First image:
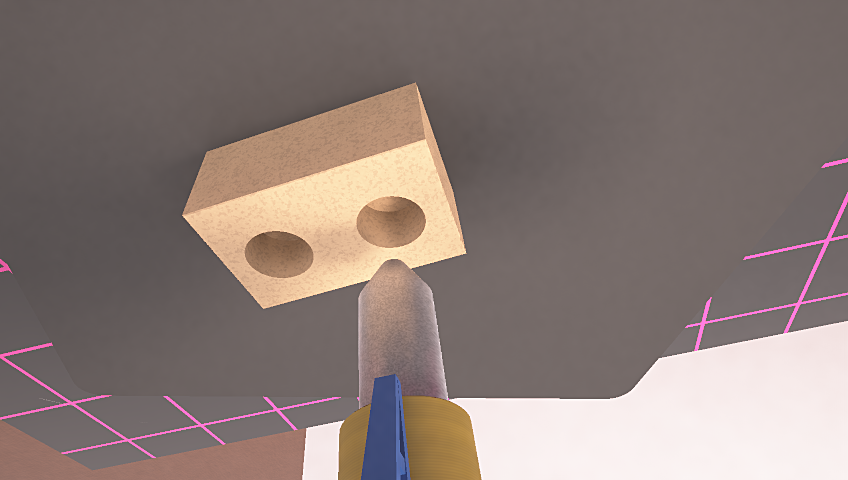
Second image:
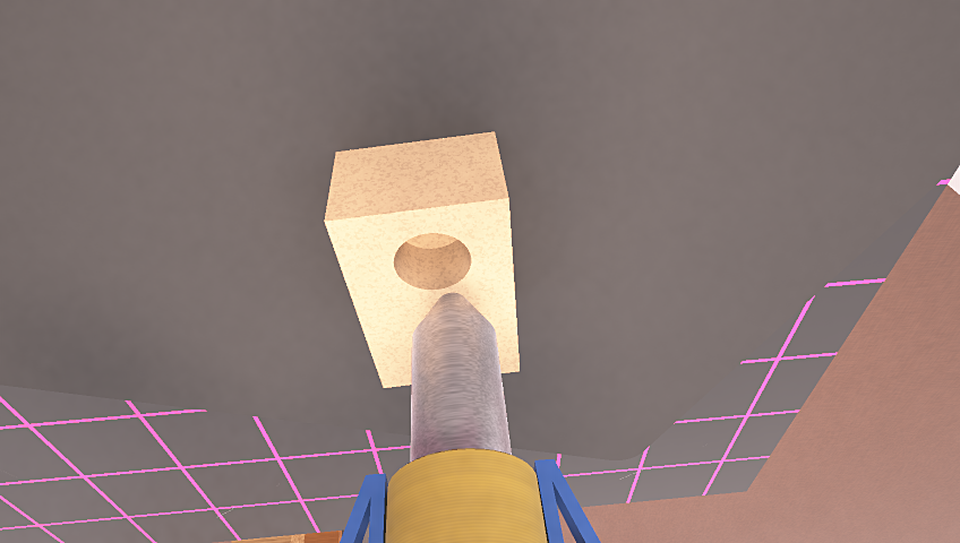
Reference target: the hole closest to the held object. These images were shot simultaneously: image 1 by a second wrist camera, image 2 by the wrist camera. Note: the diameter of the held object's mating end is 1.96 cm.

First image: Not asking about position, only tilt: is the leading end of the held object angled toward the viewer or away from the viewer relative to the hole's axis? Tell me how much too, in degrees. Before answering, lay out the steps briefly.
Leading end at (393, 267)
30 mm back along its center line: (400, 359)
If it were straight, that would be at (399, 360)
The difference has a component of 1.1 px toward the viewer
At about 2.34 px/mm, that's 1.1 / 2.34 = 0.5 mm
Its back end leans asin(0.5 / 30) = 1° that way, so its leading end points away from the viewer
Answer: away, 1°

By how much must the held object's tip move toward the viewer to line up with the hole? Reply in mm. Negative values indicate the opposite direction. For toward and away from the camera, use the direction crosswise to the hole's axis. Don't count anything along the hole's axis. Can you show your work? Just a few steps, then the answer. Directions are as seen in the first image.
The first image: leading end at (393, 267), hole at (391, 223)
The second image: leading end at (452, 302), hole at (432, 262)
Let g be the gap along the axis, d the offset away from the first image's camera, and s the offset to the right in the first image
s ≈ -0.2 mm
In the first image it looks 12.5 mm out along the axis: 0.67 g + 0.74 d = 12.5
In the second image it looks 4.3 mm across the axis (right is positive): 0.98 d + 0.18 s = 4.3
Solving: g = 13.8 mm, d = 4.4 mm
Answer: 4.4
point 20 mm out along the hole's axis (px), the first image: (394, 273)
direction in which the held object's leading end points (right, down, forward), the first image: [-0.09, -0.67, 0.73]
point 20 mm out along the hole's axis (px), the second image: (435, 320)
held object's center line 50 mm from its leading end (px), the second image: (463, 500)
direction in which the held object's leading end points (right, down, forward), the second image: [-0.07, -0.68, 0.73]
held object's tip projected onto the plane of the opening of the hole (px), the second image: (449, 264)
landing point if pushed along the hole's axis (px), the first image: (391, 234)

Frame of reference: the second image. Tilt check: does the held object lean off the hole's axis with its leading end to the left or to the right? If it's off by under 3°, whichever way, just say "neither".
neither

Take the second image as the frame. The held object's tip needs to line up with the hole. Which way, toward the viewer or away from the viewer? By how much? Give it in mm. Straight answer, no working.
toward, 1.1 mm

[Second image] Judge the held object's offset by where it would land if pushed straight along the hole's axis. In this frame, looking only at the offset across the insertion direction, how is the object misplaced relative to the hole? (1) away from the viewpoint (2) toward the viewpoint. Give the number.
1
